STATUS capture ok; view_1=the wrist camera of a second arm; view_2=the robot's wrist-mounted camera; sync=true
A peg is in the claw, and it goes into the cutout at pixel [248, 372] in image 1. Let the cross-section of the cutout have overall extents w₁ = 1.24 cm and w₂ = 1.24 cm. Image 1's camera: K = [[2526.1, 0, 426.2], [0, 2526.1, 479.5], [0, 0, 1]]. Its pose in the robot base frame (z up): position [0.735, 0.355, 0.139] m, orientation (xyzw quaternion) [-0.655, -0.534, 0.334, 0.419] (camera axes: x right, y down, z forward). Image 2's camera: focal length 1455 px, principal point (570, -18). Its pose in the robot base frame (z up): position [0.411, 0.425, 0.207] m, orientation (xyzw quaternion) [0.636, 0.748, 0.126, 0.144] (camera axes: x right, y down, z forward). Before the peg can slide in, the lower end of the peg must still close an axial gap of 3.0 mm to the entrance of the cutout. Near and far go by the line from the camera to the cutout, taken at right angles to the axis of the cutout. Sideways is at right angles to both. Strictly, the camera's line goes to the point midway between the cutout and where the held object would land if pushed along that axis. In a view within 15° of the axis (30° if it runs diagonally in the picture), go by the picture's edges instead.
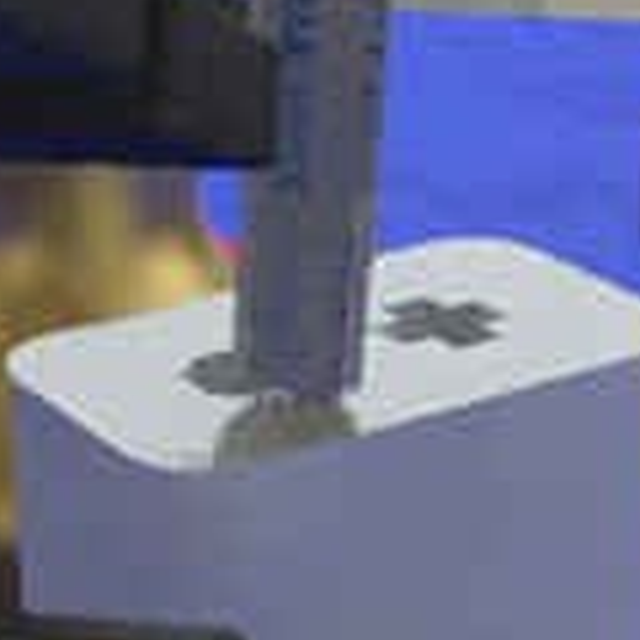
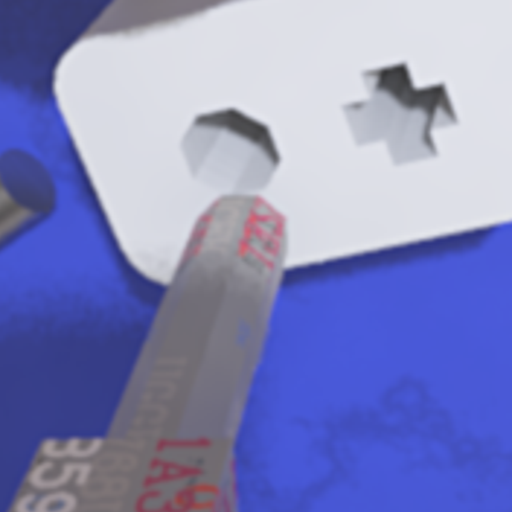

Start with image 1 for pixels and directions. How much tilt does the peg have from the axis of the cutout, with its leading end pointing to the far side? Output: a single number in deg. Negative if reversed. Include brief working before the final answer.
If it were straight, the peg would be seen about 67° from end-on
It's seen about 71° from end-on
Its rear end leans 71 - 67 = 4° to the far side, so its leading end points to the near side
Answer: -4
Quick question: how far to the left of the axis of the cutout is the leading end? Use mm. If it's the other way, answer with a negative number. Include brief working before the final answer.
Leading end at (295, 381), cutout at (248, 372)
Gap along the axis ≈ 3.0 mm
Pushed straight in, it lands at (296, 410)
Its miss has a component of 46.7 px right
Scale that way ≈ 10.46 px/mm
Offset = 46.7 / 10.46 = 4.5 mm
Answer: -4.5
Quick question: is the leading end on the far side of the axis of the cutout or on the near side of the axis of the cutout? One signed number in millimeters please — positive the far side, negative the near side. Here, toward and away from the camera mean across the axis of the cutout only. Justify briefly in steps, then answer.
Image 1: leading end at (295, 381), cutout at (248, 372)
Image 2: leading end at (242, 234), cutout at (230, 152)
Let g be the gap along the axis, d the offset away from image 1's camera, and s the offset to the right in image 1
s ≈ 4.5 mm
In image 1 it looks -1.0 mm out along the axis: 0.92 g + 0.39 d = -1.0
In image 2 it looks 8.5 mm out along the axis: 0.54 g - 0.82 d - 0.19 s = 8.5
Solving: g = 2.9 mm, d = -9.5 mm
Answer: -9.5
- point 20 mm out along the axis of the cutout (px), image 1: (244, 176)
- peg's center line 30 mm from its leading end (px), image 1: (317, 65)
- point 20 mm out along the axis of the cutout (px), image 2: (184, 235)
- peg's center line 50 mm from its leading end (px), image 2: (154, 491)
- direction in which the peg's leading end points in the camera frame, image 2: [-0.04, -0.34, 0.94]
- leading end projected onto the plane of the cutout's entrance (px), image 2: (248, 222)
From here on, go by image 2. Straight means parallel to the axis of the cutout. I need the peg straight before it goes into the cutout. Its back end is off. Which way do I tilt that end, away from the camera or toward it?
Away from the camera.
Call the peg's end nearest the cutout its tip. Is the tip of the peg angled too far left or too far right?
Too far left
